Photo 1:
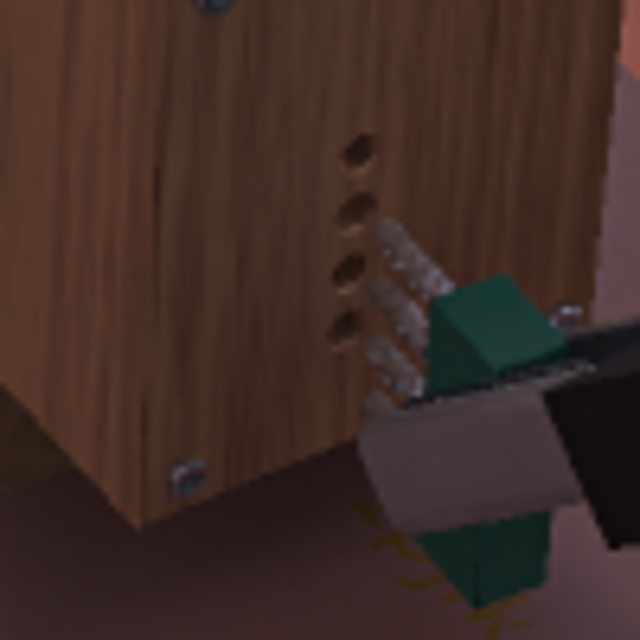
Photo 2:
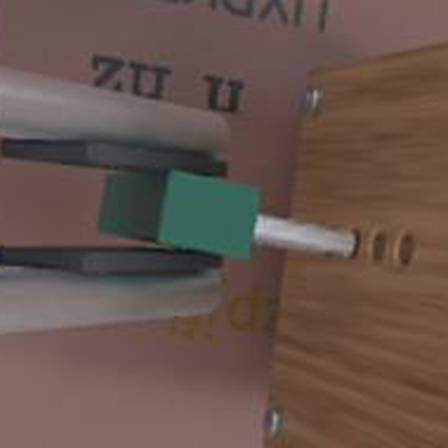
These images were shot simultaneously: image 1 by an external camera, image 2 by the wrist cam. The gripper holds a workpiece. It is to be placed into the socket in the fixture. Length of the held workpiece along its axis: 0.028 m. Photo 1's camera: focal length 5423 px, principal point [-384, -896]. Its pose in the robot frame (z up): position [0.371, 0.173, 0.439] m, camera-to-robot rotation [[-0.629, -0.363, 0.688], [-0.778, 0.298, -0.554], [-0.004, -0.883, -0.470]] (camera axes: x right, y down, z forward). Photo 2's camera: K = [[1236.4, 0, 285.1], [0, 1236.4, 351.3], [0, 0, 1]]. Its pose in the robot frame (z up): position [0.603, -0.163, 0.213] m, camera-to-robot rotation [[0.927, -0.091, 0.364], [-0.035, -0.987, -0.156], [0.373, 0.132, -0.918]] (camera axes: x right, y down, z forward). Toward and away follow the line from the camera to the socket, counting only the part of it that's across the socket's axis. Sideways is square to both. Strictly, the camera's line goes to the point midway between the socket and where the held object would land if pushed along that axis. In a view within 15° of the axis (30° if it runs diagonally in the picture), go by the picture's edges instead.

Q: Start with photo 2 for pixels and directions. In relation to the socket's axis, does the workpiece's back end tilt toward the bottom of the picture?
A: no

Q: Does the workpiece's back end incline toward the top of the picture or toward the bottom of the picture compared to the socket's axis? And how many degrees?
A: 4 deg up

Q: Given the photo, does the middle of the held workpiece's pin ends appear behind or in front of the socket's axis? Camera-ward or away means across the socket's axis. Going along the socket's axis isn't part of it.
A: behind

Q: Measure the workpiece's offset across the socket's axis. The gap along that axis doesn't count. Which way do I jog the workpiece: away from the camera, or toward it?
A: toward

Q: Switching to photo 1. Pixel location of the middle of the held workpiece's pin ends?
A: [377, 317]

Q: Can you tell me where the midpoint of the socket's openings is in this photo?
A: [354, 243]

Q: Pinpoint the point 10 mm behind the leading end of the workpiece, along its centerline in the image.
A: [428, 374]

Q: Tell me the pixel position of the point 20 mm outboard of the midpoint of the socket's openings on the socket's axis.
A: [467, 352]

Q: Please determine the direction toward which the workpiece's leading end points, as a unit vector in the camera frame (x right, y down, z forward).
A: [-0.43, -0.43, 0.80]

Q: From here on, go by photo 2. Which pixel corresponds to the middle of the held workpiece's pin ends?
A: [314, 240]

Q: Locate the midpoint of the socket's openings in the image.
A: [364, 244]

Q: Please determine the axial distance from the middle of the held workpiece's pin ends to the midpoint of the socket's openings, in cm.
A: 0.45

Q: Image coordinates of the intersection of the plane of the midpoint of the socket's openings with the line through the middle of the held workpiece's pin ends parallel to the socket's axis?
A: [342, 244]

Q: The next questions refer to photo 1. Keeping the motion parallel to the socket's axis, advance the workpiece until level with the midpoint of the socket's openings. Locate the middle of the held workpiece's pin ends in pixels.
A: [352, 293]
